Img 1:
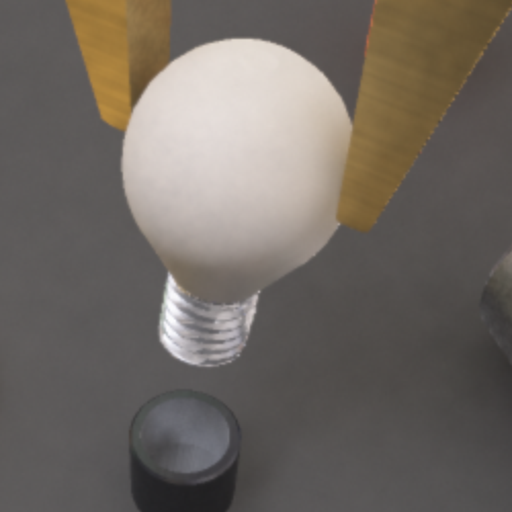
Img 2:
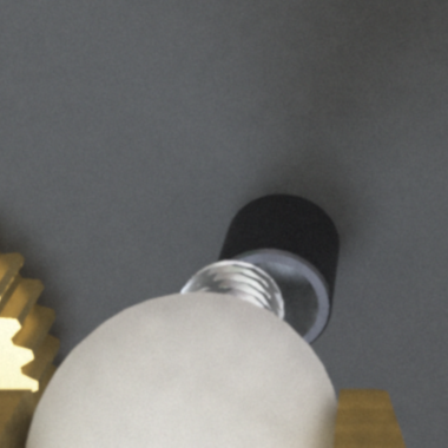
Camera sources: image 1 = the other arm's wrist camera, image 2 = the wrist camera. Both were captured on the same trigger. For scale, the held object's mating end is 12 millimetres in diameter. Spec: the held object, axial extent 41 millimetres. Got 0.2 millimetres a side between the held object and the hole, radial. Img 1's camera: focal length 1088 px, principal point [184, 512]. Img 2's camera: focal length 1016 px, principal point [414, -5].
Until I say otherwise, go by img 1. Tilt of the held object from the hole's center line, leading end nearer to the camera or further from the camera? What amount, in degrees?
7° nearer

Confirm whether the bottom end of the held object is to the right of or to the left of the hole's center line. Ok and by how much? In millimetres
2 mm right

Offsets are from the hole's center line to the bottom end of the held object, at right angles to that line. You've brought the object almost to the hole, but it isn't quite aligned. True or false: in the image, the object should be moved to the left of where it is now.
True

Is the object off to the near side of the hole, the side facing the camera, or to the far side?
far

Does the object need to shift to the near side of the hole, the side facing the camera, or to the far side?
near

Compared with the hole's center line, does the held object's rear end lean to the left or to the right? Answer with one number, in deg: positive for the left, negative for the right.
-6

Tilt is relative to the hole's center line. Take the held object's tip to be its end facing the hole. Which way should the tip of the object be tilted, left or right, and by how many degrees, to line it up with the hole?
Right, 6 degrees
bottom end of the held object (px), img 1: [201, 337]
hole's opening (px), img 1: [185, 434]
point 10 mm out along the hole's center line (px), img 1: [187, 392]
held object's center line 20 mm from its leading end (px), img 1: [227, 218]
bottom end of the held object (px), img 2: [232, 307]
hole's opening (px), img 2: [269, 305]
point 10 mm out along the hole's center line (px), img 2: [257, 357]
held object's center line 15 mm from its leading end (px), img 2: [211, 377]
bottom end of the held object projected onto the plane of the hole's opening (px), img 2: [248, 250]
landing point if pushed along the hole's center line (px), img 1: [198, 388]

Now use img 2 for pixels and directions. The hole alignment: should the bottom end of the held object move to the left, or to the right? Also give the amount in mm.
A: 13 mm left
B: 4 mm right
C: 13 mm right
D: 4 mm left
B

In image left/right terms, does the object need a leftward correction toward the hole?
No

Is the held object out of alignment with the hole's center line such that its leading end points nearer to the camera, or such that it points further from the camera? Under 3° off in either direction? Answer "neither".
further
